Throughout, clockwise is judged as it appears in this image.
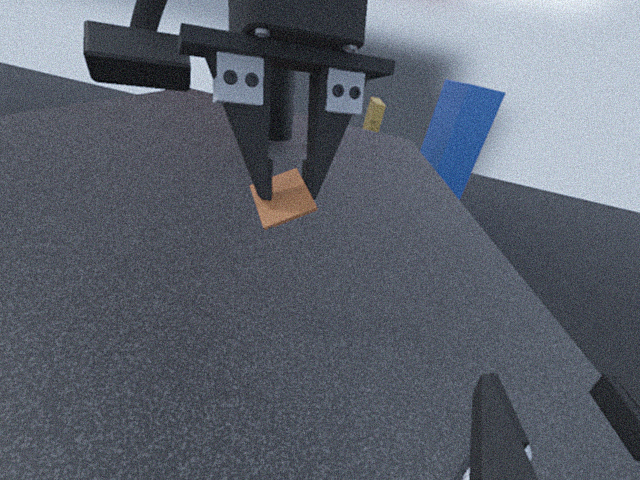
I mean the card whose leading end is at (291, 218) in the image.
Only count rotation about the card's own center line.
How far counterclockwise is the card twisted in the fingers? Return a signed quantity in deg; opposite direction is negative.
25.5
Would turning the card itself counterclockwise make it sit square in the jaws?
no
